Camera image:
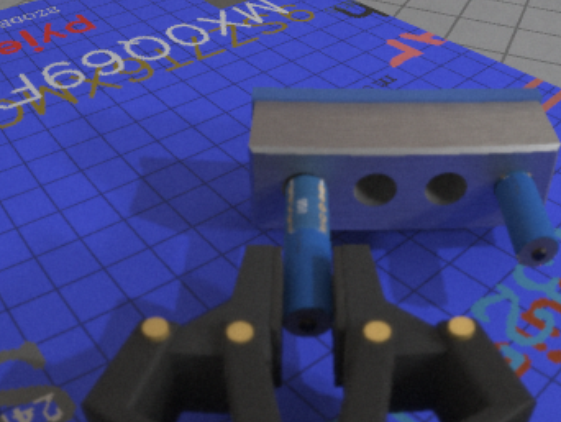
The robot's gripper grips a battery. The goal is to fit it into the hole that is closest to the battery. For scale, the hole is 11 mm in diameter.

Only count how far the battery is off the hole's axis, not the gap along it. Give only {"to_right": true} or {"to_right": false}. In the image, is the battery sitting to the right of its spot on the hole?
{"to_right": true}
